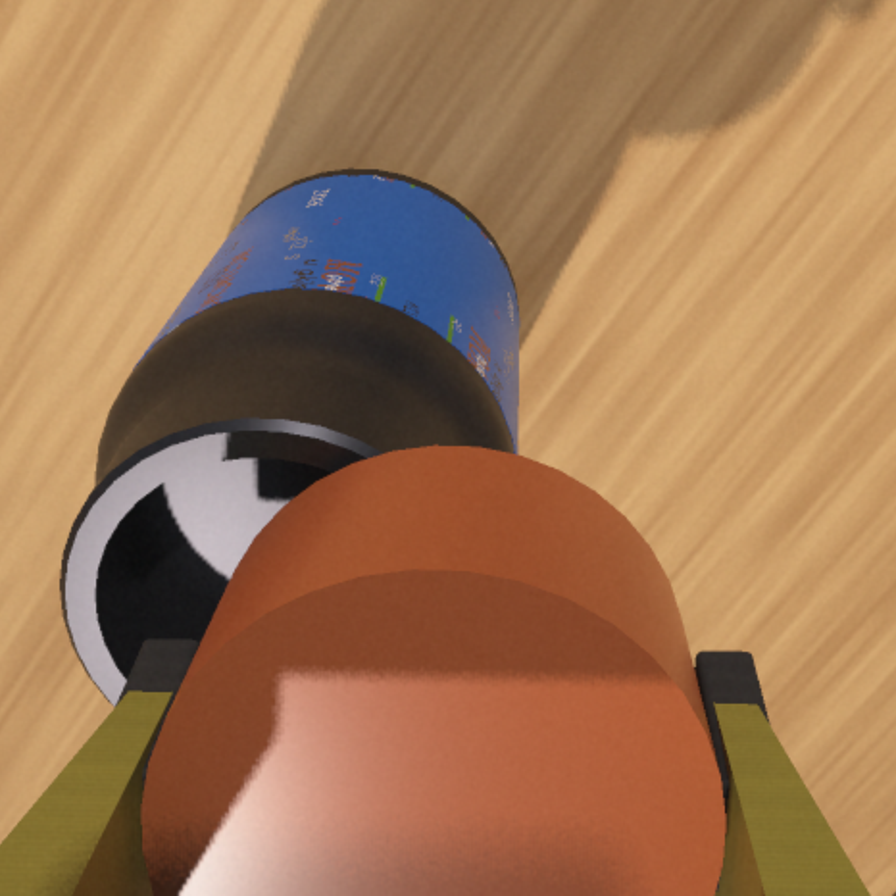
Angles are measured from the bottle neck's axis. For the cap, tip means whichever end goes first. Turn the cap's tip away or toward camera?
toward
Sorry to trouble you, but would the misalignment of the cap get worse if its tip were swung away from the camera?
Yes
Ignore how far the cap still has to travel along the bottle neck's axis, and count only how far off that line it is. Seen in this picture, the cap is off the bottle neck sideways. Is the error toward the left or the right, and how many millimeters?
Toward the right, 20.7 mm
